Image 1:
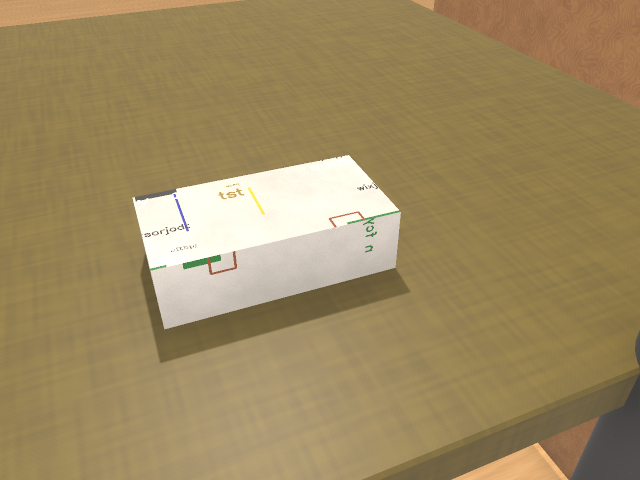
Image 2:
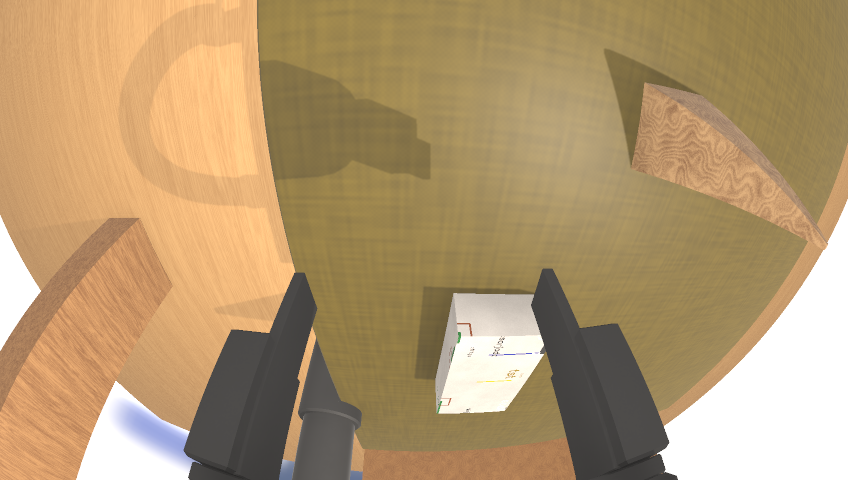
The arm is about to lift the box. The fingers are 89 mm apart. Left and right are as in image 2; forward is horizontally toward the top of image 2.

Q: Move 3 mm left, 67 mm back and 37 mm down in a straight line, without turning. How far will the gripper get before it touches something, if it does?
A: All the way
